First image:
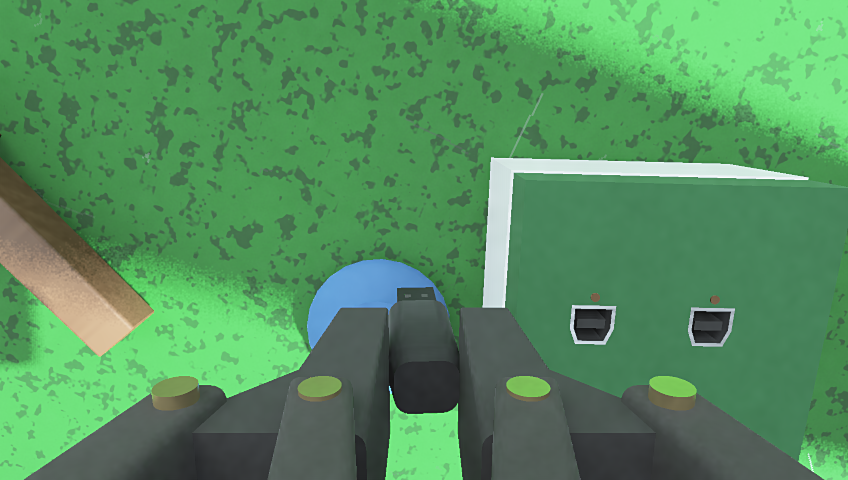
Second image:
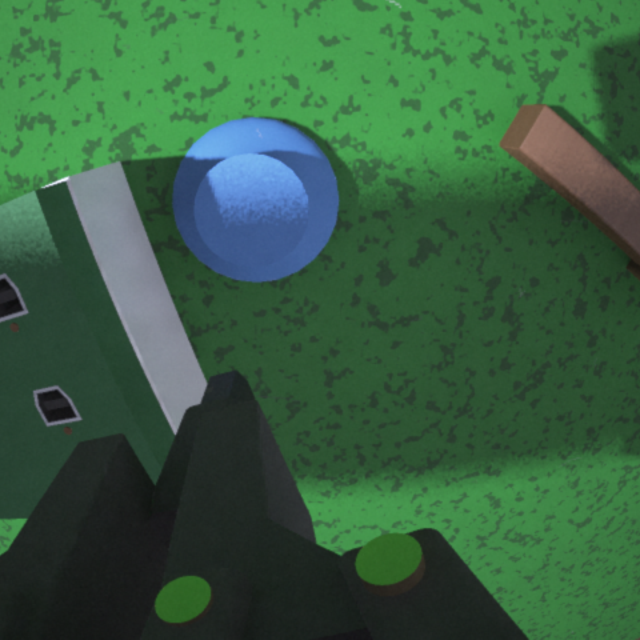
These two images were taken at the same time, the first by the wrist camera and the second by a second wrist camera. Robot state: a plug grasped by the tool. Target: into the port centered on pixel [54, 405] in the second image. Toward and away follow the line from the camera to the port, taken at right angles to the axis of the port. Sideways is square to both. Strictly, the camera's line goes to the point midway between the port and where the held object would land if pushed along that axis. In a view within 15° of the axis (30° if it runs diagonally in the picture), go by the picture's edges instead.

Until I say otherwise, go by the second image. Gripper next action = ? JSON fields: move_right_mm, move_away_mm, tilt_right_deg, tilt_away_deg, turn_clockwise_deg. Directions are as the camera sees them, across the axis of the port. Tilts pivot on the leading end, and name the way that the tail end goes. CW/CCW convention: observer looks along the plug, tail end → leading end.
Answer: {"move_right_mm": -30.8, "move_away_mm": 26.3, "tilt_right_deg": 2, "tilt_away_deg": -2, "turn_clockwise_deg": 2}
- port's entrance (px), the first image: (592, 324)
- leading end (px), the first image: (415, 302)
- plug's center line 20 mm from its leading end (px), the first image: (420, 339)
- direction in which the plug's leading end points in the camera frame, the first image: [-0.06, -0.23, 0.97]
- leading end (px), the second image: (230, 387)
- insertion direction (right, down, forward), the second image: [0.02, -0.25, 0.97]
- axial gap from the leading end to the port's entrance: 0 mm
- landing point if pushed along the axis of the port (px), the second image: (230, 386)
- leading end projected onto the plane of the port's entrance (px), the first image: (415, 302)
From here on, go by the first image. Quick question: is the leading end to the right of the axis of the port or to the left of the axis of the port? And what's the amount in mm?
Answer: 34 mm left
